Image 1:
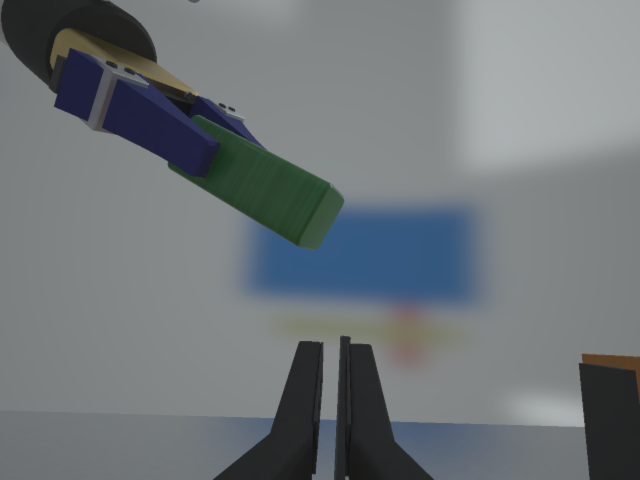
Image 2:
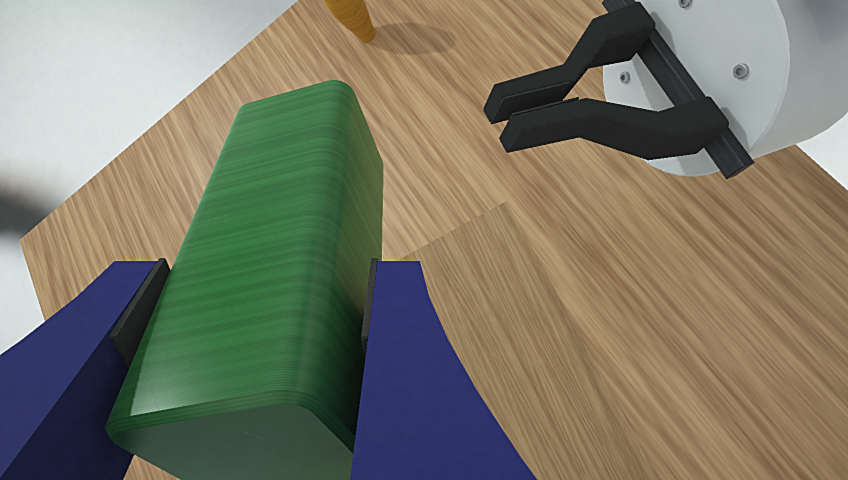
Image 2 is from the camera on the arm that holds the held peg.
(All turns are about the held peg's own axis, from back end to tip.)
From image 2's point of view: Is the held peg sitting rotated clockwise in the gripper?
no
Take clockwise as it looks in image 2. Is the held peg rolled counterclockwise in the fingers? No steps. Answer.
yes
